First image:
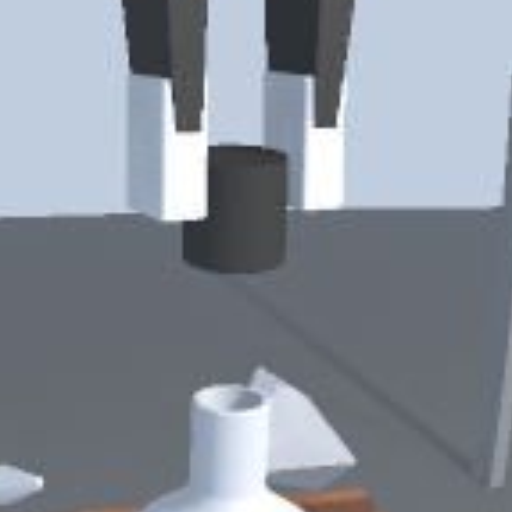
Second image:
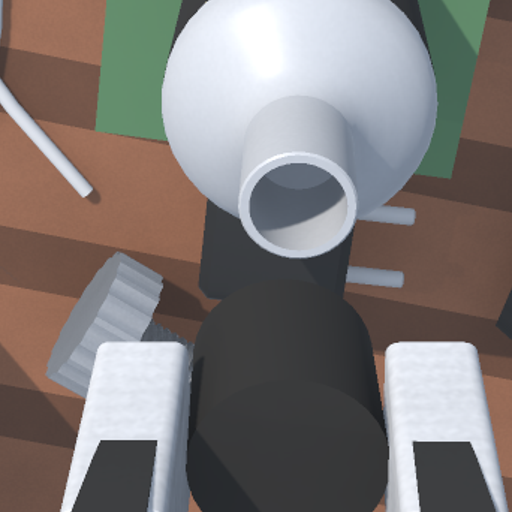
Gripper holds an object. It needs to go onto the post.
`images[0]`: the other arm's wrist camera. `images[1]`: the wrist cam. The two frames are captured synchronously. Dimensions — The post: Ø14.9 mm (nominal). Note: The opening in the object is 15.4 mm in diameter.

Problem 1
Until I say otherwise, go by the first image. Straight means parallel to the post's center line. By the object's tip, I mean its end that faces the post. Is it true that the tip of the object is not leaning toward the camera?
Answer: Yes
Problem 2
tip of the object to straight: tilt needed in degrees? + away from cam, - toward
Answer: -3°
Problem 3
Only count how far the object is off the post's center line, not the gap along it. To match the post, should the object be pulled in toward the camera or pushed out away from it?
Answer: Pulled in
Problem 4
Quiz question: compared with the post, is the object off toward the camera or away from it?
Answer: Away from it
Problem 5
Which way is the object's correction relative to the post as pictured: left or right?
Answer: Right
